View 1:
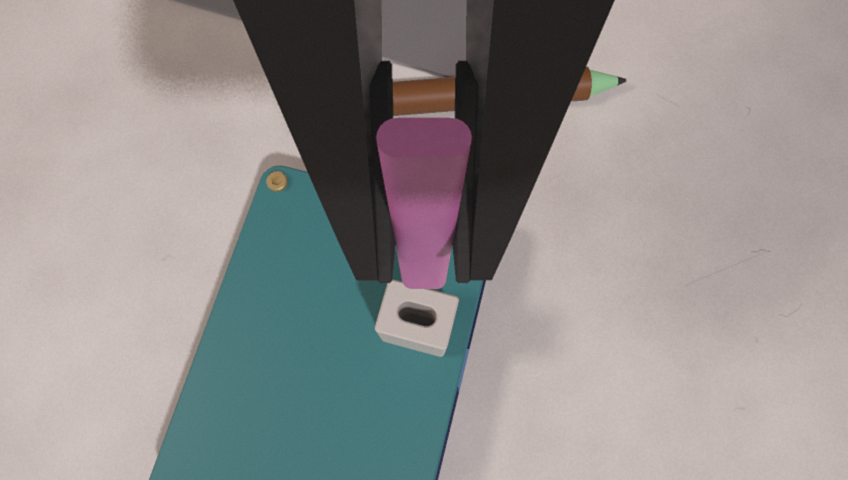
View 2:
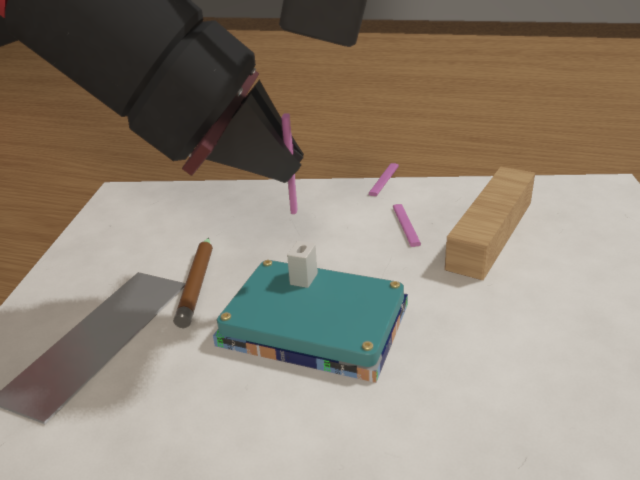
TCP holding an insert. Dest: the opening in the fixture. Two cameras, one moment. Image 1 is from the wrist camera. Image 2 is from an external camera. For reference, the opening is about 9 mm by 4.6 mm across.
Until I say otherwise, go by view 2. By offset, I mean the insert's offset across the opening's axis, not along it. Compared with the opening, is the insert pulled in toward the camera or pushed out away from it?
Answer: Pushed out
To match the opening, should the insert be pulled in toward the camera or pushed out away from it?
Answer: Pulled in
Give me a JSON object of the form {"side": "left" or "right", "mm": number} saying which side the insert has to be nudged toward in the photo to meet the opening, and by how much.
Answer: {"side": "right", "mm": 2.3}
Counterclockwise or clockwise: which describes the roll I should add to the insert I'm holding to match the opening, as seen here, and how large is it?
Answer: Clockwise, 15°.
